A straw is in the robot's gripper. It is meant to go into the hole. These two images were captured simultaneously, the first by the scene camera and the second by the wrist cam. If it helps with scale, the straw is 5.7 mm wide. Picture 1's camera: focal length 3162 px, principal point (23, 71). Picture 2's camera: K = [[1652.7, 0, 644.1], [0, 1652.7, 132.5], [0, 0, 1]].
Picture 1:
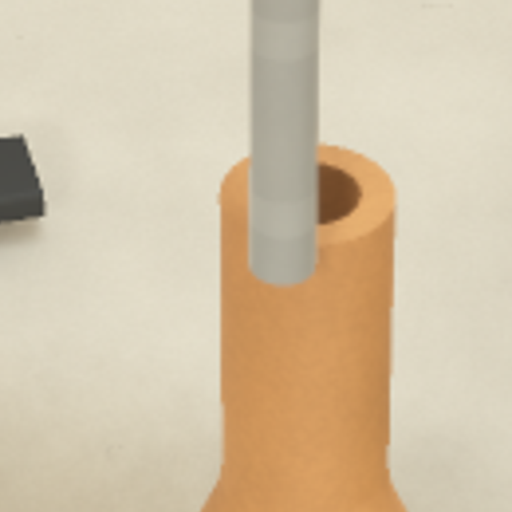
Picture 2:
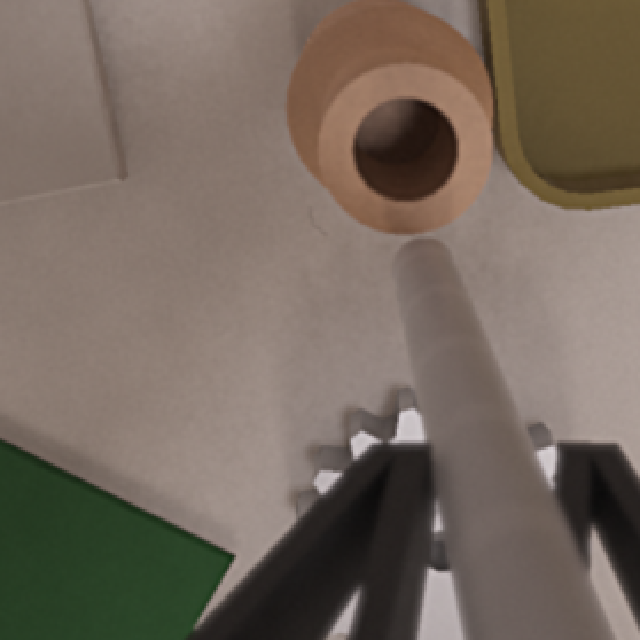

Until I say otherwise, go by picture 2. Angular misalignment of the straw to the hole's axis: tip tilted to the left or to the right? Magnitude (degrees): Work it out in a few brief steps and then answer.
Tip at (423, 268)
50 mm back along its center line: (468, 412)
If it were straight, that would be at (464, 413)
The difference has a component of 3.7 px to the right
At about 16.56 px/mm, that's 3.7 / 16.56 = 0.2 mm
Its back end leans asin(0.2 / 50) = 0° that way
Answer: 0 deg
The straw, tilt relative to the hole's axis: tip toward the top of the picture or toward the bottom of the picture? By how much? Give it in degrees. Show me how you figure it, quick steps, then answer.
Tip at (423, 268)
50 mm back along its center line: (468, 412)
If it were straight, that would be at (464, 413)
The difference has a component of 0.1 px toward the top of the picture
At about 16.15 px/mm, that's 0.1 / 16.15 = 0.0 mm
Its back end leans asin(0.0 / 50) = 0° that way
Answer: 0 deg
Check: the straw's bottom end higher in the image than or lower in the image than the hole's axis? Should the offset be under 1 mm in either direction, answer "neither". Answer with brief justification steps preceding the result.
Tip at (423, 268), hole at (406, 149)
Gap along the axis ≈ 0.2 mm
Pushed straight in, it lands at (423, 267)
Its miss has a component of 118.5 px toward the bottom of the picture
Scale that way ≈ 11.02 px/mm
Offset = 118.5 / 11.02 = 10.8 mm
Answer: lower
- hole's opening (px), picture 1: (307, 193)
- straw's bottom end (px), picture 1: (282, 265)
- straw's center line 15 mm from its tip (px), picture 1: (283, 120)
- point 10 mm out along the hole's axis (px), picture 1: (308, 99)
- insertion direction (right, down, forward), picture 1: [0.04, 0.83, 0.55]
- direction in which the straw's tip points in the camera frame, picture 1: [0.04, 0.83, 0.56]
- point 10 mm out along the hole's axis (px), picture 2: (410, 162)
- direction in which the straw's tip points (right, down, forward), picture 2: [-0.18, -0.10, 0.98]
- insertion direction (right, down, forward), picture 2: [-0.18, -0.10, 0.98]
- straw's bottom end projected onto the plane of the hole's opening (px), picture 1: (282, 266)
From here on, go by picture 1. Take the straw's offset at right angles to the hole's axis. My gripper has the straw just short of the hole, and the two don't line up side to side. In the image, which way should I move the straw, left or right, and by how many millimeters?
Right, 2.1 mm
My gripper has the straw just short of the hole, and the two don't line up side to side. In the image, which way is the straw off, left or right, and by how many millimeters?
Left, 2.1 mm
